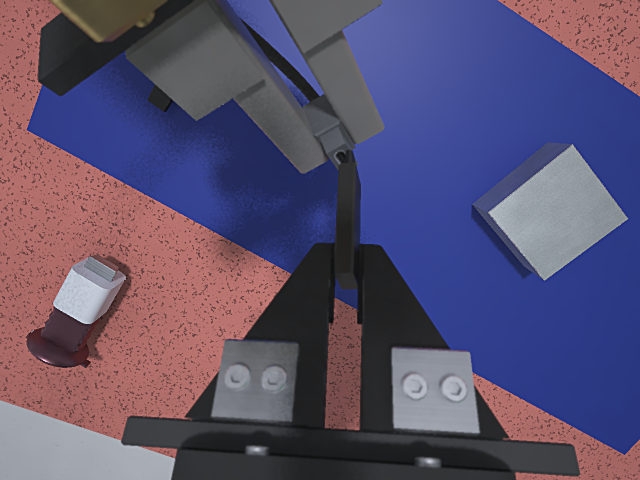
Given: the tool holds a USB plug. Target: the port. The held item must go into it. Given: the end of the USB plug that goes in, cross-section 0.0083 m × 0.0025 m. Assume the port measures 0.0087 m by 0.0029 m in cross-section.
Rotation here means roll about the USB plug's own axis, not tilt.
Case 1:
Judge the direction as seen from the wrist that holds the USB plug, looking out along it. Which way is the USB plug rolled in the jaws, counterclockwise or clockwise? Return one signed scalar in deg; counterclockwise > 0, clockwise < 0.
10
